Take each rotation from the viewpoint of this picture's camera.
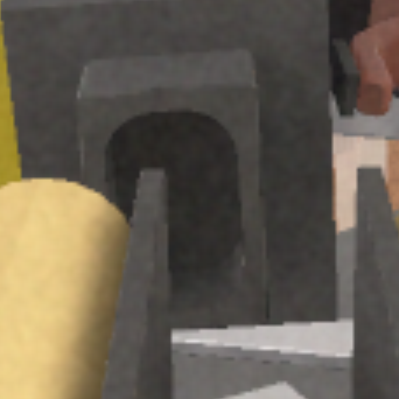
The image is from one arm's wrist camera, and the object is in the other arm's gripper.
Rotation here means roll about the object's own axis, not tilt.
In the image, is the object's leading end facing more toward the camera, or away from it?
Toward
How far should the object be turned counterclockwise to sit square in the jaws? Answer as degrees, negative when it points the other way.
-8.8
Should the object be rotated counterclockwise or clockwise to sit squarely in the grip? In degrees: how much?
Clockwise, 8.8°
